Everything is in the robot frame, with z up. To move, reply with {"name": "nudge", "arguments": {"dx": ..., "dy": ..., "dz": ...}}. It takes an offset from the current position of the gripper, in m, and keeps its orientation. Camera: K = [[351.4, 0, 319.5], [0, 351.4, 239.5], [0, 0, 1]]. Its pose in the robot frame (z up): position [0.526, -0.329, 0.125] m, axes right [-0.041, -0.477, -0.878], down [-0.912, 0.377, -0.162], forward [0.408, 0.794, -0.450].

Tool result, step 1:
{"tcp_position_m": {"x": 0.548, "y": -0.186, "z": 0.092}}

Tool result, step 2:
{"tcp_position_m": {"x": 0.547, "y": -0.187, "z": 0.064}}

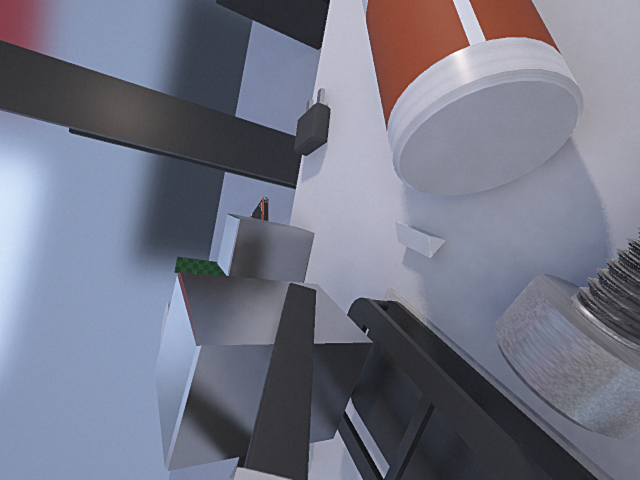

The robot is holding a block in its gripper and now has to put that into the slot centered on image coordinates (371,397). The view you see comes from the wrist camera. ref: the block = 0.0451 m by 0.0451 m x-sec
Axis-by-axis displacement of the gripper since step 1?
{"x": -0.001, "y": -0.001, "z": -0.028}

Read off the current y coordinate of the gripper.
-0.187

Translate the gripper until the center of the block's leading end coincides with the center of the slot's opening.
{"name": "nudge", "arguments": {"dx": -0.018, "dy": 0.001, "dz": -0.022}}
